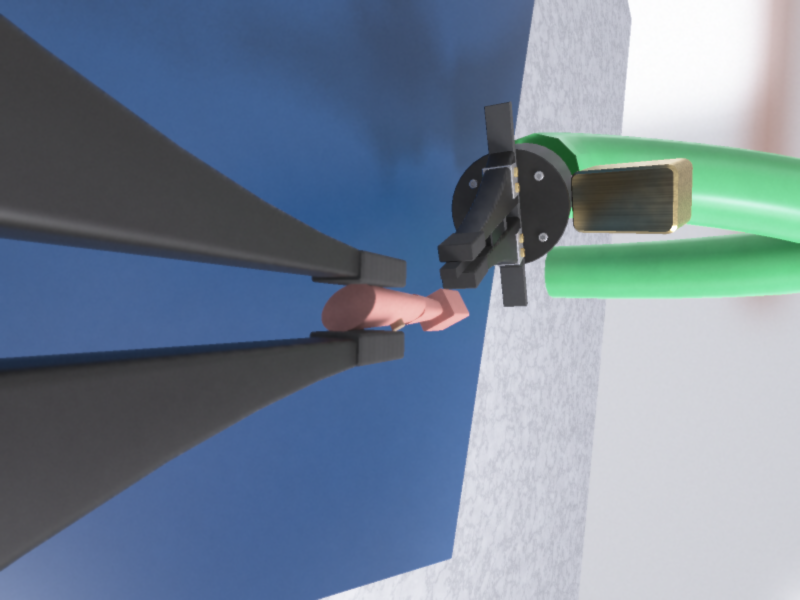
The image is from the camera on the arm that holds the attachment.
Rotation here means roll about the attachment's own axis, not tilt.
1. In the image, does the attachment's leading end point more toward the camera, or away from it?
away

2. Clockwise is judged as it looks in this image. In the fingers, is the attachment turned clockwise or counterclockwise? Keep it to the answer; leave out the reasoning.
counterclockwise
